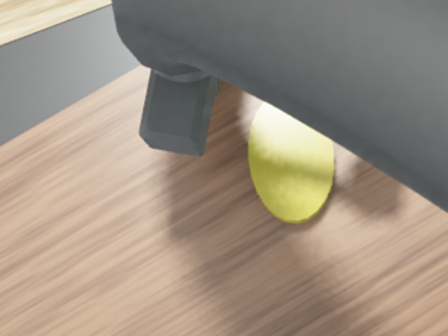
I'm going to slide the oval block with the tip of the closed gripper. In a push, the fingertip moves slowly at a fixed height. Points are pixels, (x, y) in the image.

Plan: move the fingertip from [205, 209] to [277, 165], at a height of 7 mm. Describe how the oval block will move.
It slides along with almost no turn.
